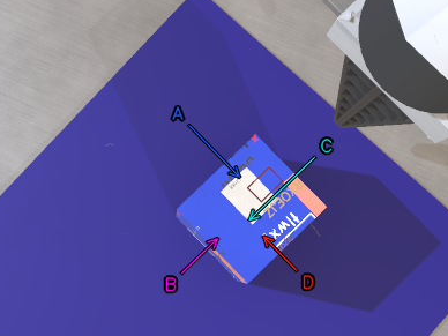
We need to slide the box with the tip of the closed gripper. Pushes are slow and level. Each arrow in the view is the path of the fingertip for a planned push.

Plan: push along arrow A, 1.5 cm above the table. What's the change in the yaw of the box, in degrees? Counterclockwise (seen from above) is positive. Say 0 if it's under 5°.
-9
